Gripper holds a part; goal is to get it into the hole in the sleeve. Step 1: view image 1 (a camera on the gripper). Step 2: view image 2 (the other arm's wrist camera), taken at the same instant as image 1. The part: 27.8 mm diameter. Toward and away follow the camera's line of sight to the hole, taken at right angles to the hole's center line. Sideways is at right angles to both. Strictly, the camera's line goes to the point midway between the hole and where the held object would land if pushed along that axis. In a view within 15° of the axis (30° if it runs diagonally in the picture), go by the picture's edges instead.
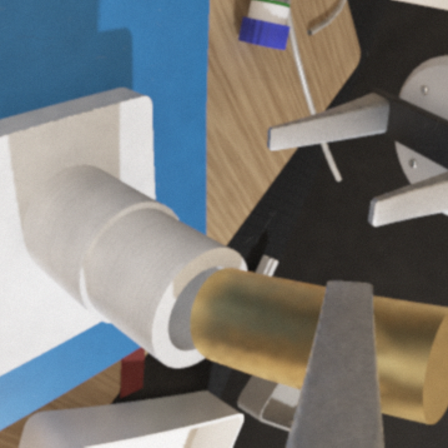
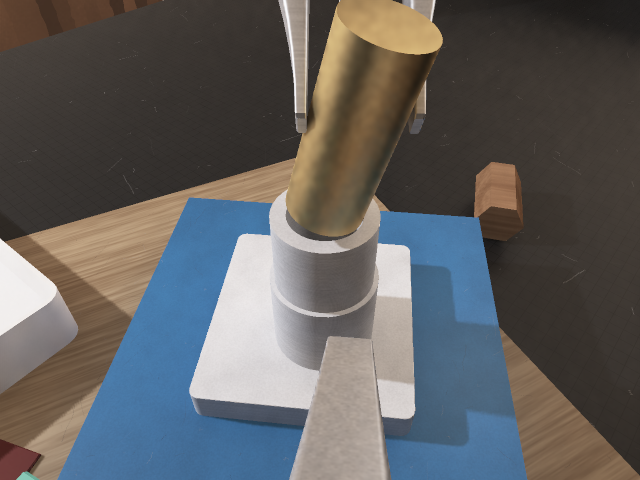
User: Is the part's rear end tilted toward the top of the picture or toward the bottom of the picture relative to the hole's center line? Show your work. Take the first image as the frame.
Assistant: Leading end at (224, 314)
50 mm back along its center line: (382, 354)
If it were straight, that would be at (374, 397)
The difference has a component of 41.1 px toward the top of the picture
At about 4.02 px/mm, that's 41.1 / 4.02 = 10.2 mm
Its rear end leans asin(10.2 / 50) = 12° that way, so its leading end points toward the bottom of the picture
Final answer: Up
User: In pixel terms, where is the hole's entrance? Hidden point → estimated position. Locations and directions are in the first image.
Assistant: (203, 309)
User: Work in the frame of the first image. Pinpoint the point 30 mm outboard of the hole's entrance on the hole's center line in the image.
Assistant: (285, 358)
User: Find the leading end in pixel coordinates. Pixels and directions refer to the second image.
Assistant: (325, 205)
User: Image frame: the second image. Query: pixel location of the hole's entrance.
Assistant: (324, 213)
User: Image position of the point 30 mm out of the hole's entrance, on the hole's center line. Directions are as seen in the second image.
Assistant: (325, 141)
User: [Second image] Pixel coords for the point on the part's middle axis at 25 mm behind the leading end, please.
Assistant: (344, 150)
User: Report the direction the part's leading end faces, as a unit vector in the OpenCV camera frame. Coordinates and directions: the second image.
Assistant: [-0.24, 0.64, 0.73]
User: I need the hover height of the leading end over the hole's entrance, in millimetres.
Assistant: 5.9
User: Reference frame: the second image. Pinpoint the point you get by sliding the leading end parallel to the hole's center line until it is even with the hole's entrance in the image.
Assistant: (324, 218)
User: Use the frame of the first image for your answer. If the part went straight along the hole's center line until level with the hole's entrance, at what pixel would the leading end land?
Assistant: (209, 305)
